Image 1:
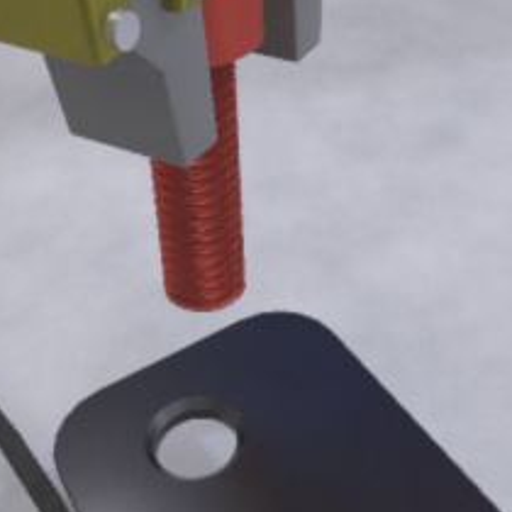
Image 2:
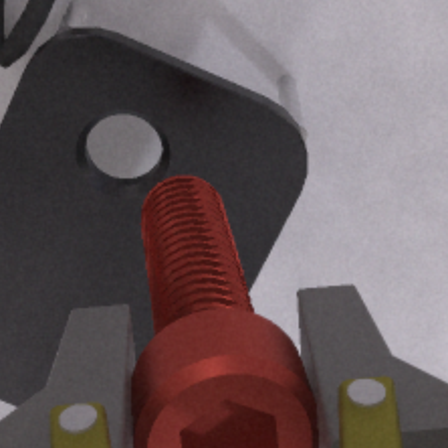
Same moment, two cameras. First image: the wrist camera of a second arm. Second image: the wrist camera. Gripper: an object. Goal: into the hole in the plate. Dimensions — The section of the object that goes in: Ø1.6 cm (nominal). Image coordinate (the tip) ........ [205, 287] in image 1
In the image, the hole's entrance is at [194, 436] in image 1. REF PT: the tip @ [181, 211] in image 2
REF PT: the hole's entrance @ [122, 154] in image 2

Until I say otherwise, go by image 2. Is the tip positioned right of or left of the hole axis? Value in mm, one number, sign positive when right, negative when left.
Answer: 13
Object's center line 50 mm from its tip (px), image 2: [217, 386]
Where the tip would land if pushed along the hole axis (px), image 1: [223, 386]
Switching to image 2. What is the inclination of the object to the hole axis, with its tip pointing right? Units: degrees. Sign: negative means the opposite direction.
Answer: -7
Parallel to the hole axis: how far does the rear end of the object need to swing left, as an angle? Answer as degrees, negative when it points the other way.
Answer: 7
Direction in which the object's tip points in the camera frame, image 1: [0.02, 0.79, 0.61]
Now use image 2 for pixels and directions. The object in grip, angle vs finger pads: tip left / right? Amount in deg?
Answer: Left, 5°
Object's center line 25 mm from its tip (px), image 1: [196, 175]
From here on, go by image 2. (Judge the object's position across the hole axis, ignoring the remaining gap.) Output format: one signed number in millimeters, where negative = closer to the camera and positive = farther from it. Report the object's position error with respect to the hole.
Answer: -4
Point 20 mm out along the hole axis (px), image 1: [179, 373]
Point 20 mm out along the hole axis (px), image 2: [114, 199]
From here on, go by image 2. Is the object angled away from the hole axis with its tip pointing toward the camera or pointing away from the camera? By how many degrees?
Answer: Away, 1°
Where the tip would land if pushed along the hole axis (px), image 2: [185, 142]
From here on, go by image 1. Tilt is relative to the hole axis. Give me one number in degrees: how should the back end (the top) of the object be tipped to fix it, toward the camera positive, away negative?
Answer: +5°
